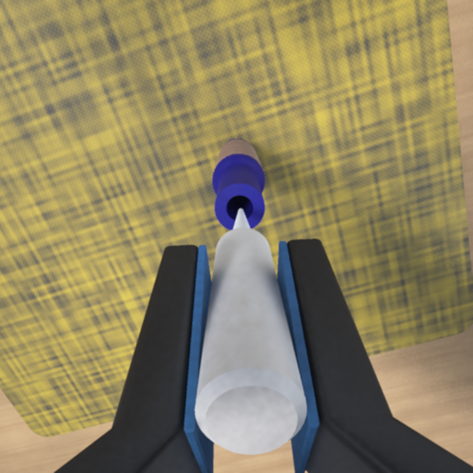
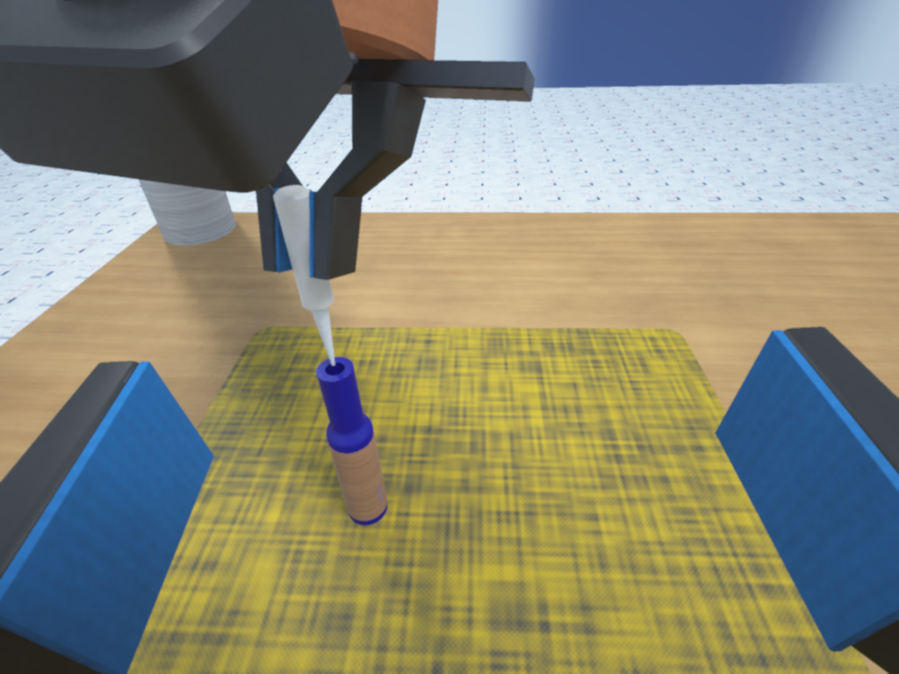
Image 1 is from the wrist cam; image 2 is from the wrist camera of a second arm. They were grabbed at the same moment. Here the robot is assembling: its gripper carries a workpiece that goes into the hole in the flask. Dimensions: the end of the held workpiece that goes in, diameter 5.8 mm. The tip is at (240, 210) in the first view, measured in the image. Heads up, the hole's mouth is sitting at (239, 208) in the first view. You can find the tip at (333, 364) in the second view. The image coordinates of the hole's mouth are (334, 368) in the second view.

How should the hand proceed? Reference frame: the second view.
It's lined up and straight, so guide it straight in.
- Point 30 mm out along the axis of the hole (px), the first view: (241, 254)
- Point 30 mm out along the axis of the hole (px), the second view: (318, 299)
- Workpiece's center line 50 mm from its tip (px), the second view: (302, 236)
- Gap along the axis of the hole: 2 mm
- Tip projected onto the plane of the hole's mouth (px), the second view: (334, 368)
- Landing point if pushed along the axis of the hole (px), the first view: (240, 208)
